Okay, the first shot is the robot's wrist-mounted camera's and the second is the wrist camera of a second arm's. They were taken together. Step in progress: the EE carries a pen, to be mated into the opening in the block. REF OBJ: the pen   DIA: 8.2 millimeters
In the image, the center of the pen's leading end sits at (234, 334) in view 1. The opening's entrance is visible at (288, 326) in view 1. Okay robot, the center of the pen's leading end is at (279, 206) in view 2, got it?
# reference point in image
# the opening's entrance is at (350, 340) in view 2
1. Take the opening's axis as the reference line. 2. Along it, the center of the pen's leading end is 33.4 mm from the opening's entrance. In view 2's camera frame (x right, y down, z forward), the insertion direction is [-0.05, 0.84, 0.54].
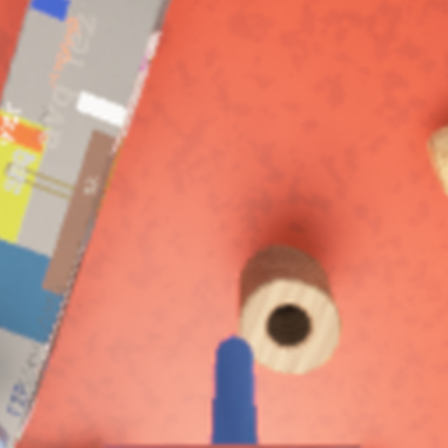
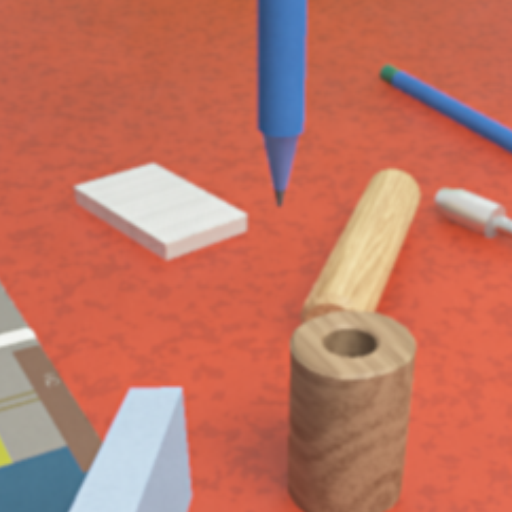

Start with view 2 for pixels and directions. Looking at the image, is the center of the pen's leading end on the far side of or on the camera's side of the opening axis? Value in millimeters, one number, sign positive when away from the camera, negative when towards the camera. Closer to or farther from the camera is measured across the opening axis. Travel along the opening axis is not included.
-6.4
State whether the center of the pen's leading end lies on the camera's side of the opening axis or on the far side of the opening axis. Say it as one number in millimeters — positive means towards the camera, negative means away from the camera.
6.4
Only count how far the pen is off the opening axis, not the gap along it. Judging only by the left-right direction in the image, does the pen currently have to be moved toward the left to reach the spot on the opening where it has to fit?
No
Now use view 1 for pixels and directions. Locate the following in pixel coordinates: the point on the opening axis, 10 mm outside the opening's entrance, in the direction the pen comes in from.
(290, 337)
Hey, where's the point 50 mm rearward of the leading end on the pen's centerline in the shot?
(234, 414)
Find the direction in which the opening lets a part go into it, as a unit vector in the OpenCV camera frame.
[0.00, -0.38, 0.92]
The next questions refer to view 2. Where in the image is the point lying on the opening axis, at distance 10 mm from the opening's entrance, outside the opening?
(352, 299)
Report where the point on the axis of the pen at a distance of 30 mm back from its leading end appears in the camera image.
(281, 45)
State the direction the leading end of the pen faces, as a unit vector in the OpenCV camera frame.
[-0.05, 0.84, 0.54]
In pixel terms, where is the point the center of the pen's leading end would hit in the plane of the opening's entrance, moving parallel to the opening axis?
(278, 355)
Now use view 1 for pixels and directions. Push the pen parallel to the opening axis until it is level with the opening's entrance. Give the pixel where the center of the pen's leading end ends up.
(234, 295)
